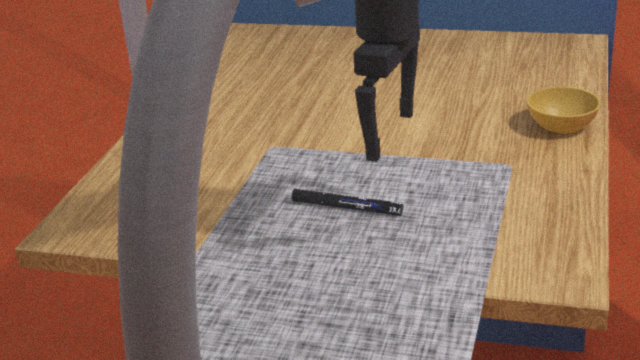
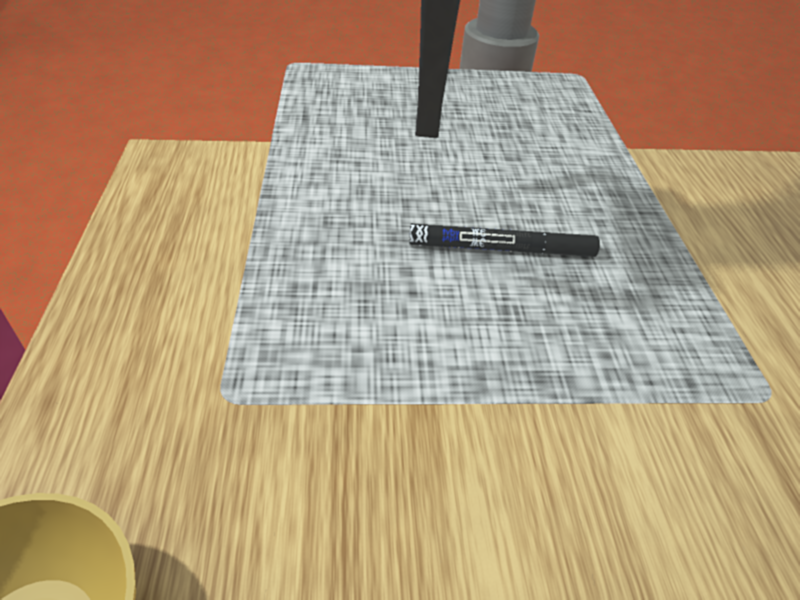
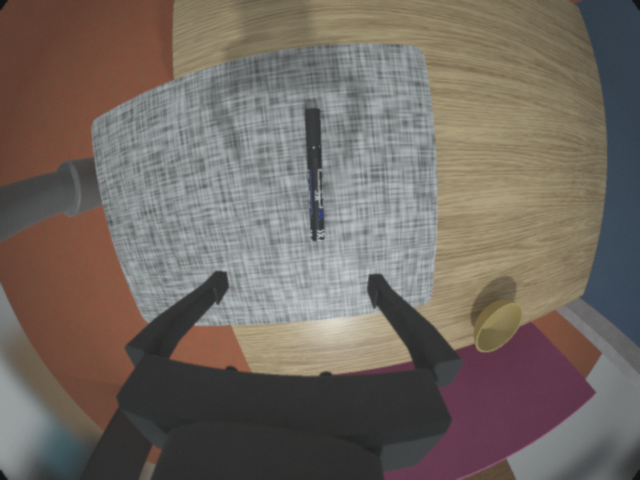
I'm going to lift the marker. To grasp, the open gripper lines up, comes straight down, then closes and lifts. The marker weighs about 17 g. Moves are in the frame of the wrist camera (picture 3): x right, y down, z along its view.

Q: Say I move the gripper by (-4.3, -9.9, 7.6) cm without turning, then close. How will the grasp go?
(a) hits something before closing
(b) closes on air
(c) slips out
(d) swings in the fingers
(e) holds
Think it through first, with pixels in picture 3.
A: Open fingertips: (218, 175) and (311, 173)
Their height above the table: 0.9 cm
Way in: a finger hits the marker at (315, 179).
Answer: a

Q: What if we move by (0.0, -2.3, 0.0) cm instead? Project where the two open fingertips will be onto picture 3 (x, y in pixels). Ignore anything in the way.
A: (227, 248) and (367, 250)

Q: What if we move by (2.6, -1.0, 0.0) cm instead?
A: (261, 266) and (402, 267)

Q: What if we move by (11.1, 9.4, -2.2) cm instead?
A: (379, 407) and (488, 384)

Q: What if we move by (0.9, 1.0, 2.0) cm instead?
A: (247, 287) and (373, 289)
